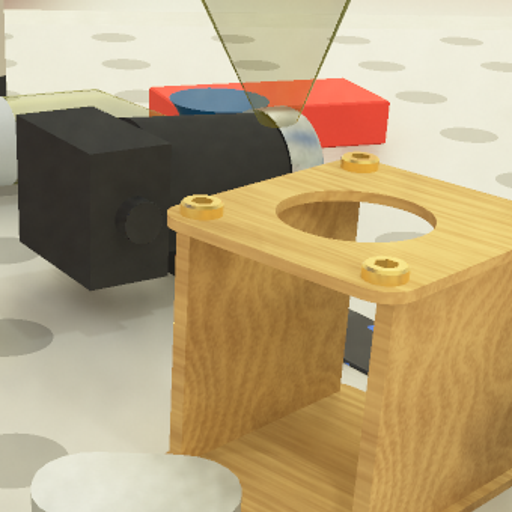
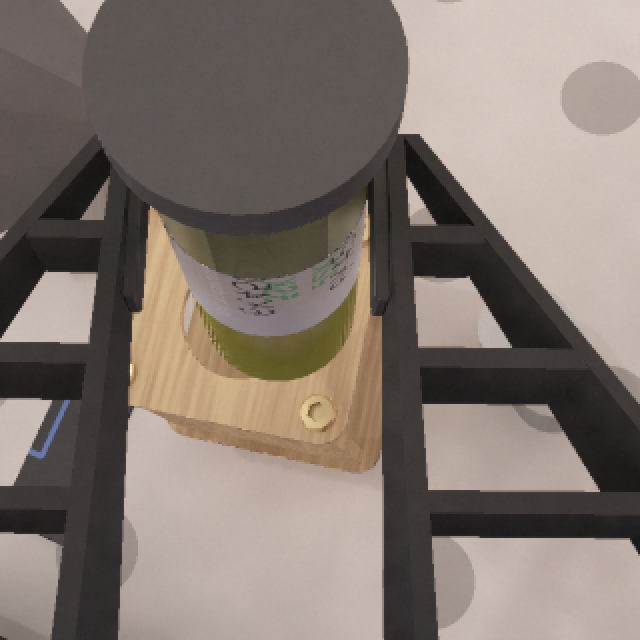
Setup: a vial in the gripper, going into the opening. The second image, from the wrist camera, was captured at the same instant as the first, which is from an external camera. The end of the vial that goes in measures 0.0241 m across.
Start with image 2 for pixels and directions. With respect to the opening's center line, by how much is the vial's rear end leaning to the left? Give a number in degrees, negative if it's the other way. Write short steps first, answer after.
Tip at (283, 338)
50 mm back along its center line: (271, 249)
If it were straight, that would be at (204, 253)
The difference has a component of 65.7 px to the right
At about 7.24 px/mm, that's 65.7 / 7.24 = 9.1 mm
Its rear end leans asin(9.1 / 50) = 10° that way, so its tip points to the left
Answer: -10
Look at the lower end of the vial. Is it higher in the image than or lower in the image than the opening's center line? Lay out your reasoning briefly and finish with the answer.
Tip at (283, 338), opening at (244, 313)
Gap along the axis ≈ 16.0 mm
Pushed straight in, it lands at (301, 357)
Its miss has a component of 47.2 px toward the bottom of the picture
Scale that way ≈ 5.07 px/mm
Offset = 47.2 / 5.07 = 9.3 mm
Answer: lower
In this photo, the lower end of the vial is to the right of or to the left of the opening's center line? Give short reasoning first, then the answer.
Tip at (283, 338), opening at (244, 313)
Gap along the axis ≈ 16.0 mm
Pushed straight in, it lands at (301, 357)
Its miss has a component of 57.7 px to the right
Scale that way ≈ 5.04 px/mm
Offset = 57.7 / 5.04 = 11.4 mm
Answer: right
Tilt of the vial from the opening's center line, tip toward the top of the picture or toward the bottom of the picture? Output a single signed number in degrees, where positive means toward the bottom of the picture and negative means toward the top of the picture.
0
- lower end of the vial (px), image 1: (278, 119)
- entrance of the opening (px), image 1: (355, 215)
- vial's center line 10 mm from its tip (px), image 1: (277, 54)
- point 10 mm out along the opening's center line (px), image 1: (362, 153)
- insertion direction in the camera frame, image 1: [-0.04, 0.87, 0.49]
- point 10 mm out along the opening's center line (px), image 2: (231, 299)
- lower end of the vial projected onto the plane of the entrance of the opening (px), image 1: (271, 221)
